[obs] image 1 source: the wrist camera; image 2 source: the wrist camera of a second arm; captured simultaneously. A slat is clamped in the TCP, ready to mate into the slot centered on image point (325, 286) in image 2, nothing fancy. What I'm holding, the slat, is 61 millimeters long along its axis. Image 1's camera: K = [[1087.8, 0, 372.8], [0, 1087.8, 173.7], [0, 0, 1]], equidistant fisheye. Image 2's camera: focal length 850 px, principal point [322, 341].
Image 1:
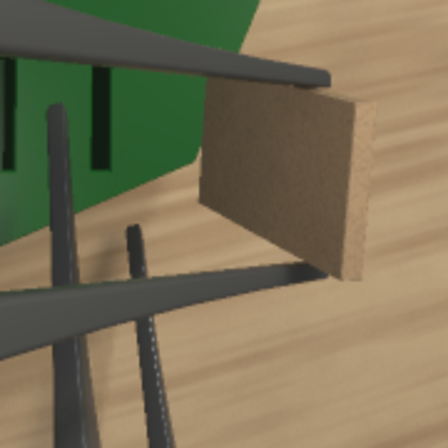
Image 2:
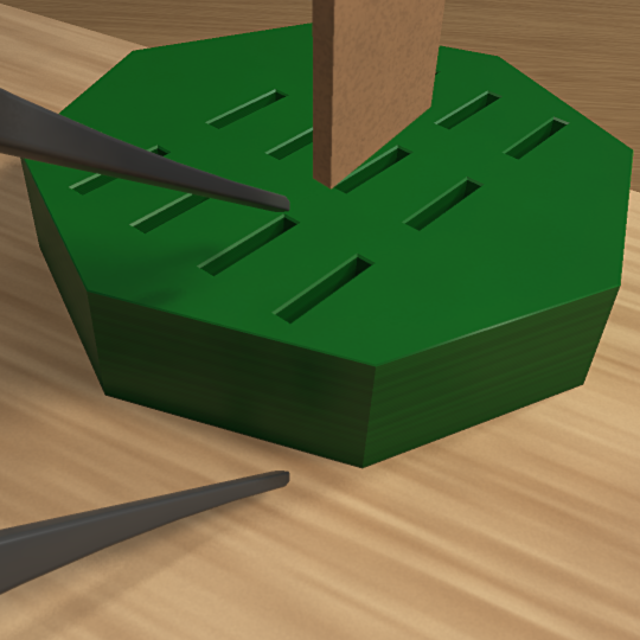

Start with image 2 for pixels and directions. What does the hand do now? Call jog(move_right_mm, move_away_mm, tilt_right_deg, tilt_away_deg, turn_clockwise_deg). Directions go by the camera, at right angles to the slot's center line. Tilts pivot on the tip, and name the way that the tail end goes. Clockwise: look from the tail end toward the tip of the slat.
jog(-7.1, 14.0, 2, 12, 0)
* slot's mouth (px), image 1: [101, 111]
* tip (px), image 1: [210, 134]
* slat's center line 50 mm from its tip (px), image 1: [325, 180]
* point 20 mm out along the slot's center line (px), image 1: [118, 106]
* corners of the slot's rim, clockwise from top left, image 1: [92, 51], [110, 52], [109, 170], [91, 170]
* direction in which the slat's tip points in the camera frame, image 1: [-0.51, -0.18, 0.84]
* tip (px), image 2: [374, 142]
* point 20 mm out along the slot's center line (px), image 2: [330, 213]
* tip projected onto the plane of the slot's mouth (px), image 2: [354, 330]
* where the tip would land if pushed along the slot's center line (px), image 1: [156, 141]
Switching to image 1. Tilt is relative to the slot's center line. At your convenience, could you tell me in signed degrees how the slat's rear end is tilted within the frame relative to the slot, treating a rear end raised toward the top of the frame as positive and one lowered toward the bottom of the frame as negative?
-10°
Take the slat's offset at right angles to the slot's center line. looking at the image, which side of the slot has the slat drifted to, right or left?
right
